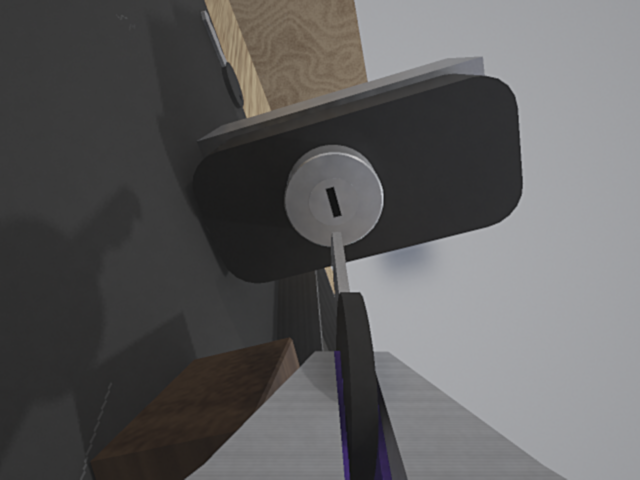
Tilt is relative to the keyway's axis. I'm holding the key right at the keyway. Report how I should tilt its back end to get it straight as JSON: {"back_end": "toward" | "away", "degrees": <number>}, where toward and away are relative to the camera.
{"back_end": "toward", "degrees": 7}
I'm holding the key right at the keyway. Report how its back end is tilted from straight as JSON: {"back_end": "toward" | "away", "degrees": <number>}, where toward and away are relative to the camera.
{"back_end": "away", "degrees": 7}
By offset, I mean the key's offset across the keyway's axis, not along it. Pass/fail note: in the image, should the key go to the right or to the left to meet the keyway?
To the right
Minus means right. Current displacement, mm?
0.7 mm
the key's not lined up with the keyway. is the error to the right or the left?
to the left
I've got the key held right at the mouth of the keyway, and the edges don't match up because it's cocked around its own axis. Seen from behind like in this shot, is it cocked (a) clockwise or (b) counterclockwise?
a
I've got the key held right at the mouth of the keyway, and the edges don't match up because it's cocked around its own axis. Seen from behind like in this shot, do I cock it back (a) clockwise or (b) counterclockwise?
b
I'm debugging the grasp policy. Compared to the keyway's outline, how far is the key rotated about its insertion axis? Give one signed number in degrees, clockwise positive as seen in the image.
16°
